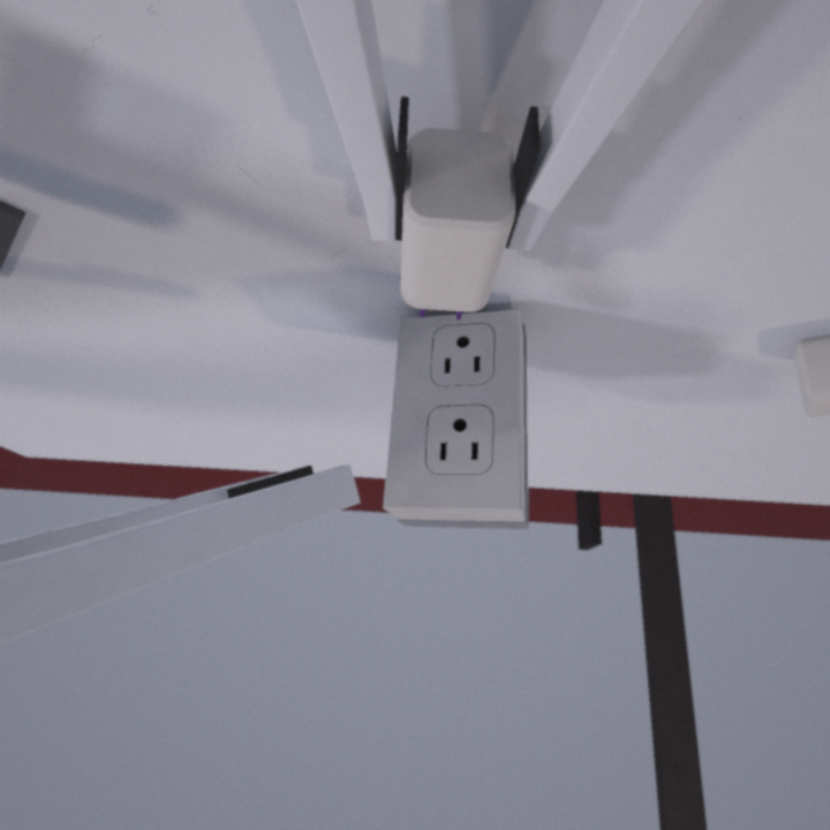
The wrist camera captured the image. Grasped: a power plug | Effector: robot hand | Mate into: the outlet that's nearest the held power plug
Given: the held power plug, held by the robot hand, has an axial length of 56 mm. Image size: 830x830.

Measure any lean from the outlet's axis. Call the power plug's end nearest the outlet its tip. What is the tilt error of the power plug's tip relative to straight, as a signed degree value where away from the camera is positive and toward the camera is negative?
+6°

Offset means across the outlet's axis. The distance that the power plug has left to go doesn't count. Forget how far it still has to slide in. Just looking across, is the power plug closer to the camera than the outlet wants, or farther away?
closer

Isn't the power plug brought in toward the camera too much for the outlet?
Yes

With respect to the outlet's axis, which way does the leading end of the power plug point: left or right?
left

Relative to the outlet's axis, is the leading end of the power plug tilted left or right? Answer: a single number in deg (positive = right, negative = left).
-16

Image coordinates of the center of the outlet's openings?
(462, 354)

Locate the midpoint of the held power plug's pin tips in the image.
(440, 298)

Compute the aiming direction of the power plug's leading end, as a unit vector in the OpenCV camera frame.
[-0.05, 0.35, 0.93]

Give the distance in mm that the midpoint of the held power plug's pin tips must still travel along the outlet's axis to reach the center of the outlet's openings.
45.4 mm

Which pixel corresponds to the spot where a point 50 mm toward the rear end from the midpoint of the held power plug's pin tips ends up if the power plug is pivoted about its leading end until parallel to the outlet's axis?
(402, 193)

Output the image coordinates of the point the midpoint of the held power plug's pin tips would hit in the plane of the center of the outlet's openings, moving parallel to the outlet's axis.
(462, 358)

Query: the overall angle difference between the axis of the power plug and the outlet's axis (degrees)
17 degrees
